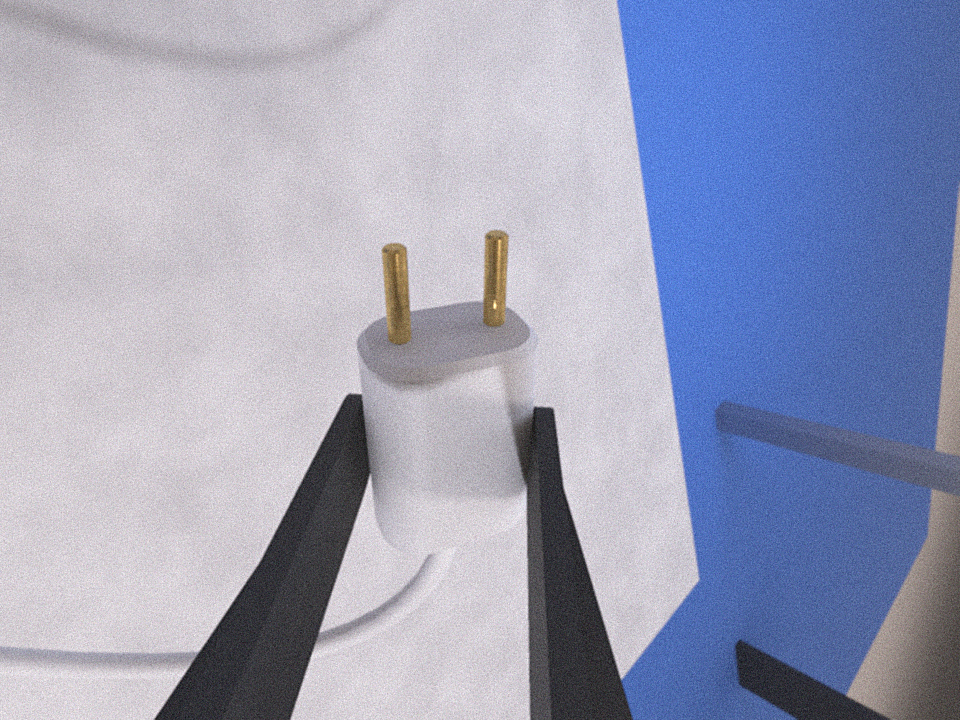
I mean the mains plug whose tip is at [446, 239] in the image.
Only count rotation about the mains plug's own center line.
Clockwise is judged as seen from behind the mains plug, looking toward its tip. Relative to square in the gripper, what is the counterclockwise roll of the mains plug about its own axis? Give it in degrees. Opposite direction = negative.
-26
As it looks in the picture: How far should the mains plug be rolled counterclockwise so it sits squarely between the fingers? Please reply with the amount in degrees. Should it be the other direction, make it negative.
-26
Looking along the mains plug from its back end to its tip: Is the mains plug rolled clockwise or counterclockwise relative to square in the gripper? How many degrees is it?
clockwise, 26°
